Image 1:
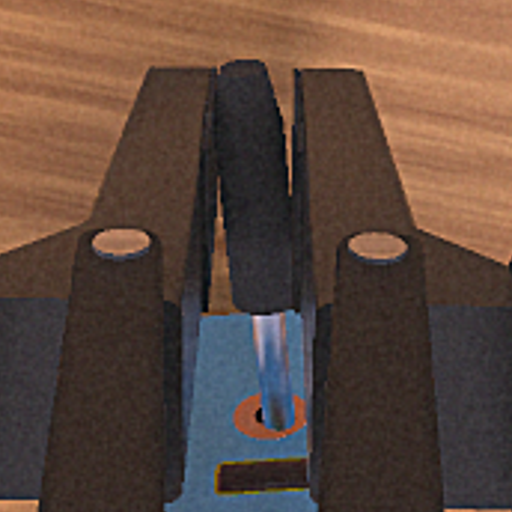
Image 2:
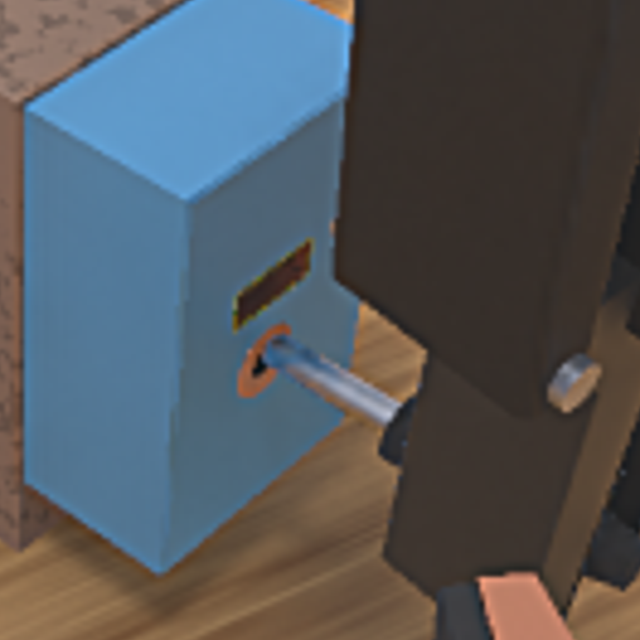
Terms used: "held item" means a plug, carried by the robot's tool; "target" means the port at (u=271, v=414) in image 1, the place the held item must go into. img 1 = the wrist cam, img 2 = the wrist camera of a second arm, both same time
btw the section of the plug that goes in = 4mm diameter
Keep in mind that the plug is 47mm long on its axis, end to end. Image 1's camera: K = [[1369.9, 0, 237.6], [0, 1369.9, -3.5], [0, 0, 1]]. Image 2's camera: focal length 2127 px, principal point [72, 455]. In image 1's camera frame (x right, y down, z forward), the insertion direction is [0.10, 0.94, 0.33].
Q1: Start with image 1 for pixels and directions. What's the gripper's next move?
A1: Shift the plug 1 mm left and 4 mm to the far side. Then push it straight in.
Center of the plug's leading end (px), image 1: [279, 424]
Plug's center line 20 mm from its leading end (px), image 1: [264, 282]
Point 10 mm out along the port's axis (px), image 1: [263, 346]
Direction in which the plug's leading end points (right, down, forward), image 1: [0.10, 0.94, 0.33]
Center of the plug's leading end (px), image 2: [270, 346]
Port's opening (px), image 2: [264, 360]
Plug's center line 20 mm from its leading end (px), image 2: [416, 435]
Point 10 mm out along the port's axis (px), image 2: [334, 404]
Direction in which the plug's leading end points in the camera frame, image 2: [-0.74, -0.50, 0.46]
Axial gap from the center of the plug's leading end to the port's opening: 1 mm
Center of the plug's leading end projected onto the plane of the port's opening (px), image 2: [260, 340]
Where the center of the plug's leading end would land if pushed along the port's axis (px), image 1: [280, 434]

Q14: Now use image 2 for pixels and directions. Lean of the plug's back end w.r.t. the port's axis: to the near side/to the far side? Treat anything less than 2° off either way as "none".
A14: none
